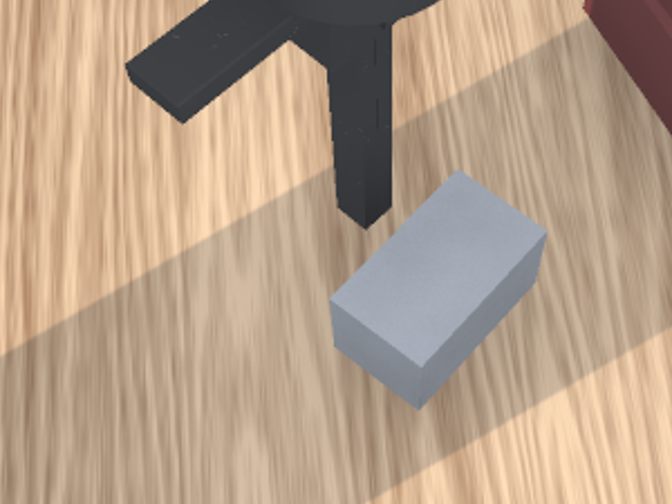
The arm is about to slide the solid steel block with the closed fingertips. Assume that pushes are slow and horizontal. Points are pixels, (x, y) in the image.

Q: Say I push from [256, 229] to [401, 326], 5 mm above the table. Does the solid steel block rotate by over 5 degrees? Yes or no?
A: Yes
